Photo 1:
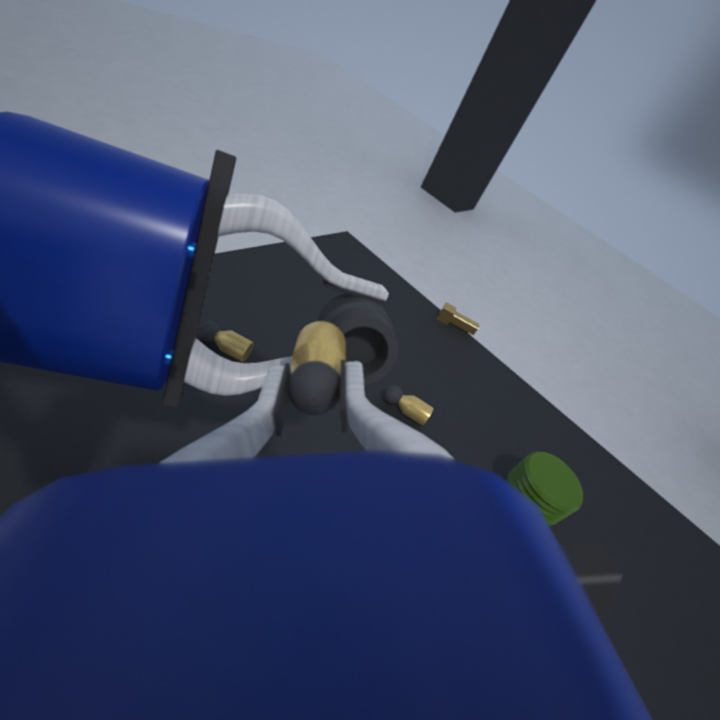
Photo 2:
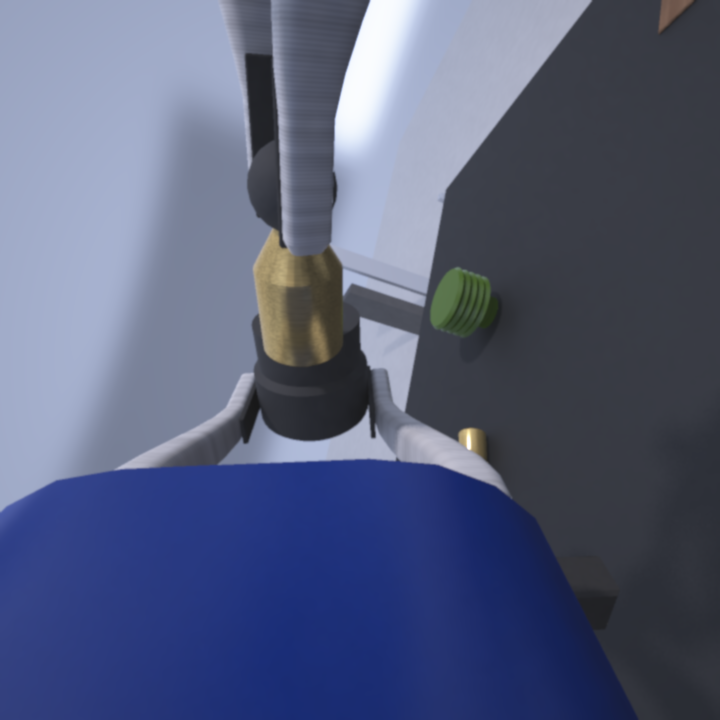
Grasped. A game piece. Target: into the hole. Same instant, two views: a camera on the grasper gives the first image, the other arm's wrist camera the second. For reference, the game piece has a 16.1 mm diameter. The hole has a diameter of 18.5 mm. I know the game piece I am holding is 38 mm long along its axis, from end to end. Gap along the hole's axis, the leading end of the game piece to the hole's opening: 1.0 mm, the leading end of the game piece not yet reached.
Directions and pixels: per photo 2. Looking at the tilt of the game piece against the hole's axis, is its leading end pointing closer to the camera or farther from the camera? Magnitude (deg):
Farther, 6 degrees

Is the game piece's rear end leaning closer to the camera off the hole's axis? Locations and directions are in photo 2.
Yes

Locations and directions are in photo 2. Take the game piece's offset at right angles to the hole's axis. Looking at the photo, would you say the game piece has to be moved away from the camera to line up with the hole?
Yes

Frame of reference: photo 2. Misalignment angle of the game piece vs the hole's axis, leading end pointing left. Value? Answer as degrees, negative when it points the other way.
2
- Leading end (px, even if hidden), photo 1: (321, 343)
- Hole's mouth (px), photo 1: (362, 352)
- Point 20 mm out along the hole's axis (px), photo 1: (372, 377)
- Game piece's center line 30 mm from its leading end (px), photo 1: (315, 386)
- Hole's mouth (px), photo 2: (306, 318)
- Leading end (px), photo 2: (303, 344)
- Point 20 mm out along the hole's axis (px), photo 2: (297, 232)
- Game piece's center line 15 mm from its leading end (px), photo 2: (299, 277)
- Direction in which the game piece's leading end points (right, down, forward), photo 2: [-0.02, 0.80, 0.60]
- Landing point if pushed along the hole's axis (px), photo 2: (304, 348)
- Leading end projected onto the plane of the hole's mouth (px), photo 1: (321, 342)

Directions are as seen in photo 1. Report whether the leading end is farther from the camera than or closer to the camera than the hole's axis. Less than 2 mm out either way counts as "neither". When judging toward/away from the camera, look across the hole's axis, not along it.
Closer

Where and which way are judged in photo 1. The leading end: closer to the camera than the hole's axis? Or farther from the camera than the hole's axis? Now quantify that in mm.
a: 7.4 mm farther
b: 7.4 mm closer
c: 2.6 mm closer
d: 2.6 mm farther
b
